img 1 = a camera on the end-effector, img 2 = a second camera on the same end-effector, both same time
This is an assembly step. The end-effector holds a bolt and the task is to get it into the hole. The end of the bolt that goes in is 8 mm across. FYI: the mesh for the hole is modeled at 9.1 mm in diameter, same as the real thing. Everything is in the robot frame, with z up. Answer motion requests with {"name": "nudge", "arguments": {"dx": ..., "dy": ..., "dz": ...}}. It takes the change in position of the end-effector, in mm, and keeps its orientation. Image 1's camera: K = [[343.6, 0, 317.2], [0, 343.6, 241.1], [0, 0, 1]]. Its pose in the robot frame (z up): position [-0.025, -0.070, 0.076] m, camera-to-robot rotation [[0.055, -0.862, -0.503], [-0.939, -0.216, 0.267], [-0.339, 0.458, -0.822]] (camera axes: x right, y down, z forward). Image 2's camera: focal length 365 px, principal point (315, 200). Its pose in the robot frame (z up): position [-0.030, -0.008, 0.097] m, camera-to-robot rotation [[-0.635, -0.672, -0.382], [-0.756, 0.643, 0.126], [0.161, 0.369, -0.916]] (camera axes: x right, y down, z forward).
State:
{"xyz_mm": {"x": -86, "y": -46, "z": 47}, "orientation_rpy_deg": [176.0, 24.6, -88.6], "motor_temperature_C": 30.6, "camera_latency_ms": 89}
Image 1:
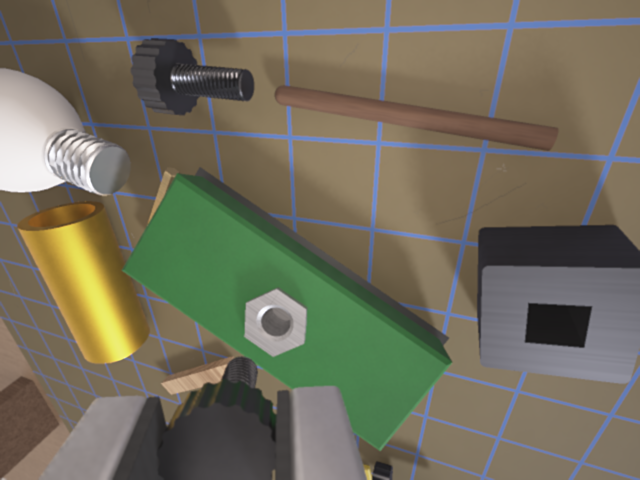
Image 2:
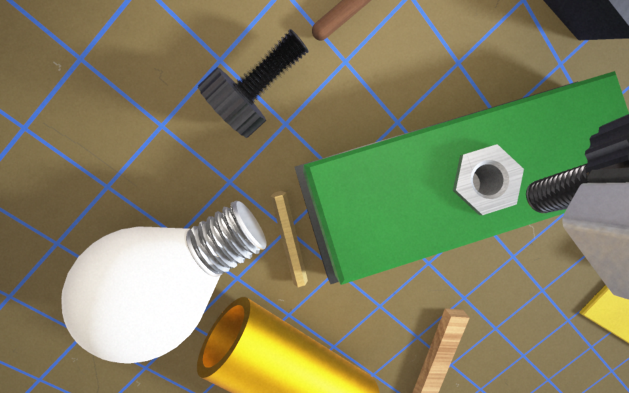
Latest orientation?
[176.0, 24.6, -88.6]

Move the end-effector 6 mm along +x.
{"name": "nudge", "arguments": {"dx": 6, "dy": 0, "dz": 0}}

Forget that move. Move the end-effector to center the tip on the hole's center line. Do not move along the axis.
{"name": "nudge", "arguments": {"dx": 5, "dy": -3, "dz": -3}}
